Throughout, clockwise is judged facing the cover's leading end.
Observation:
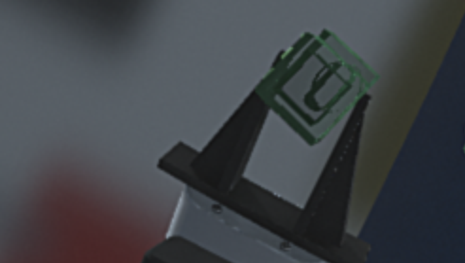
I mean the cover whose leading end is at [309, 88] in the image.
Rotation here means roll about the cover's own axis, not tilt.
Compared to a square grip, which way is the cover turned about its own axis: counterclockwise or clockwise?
Clockwise
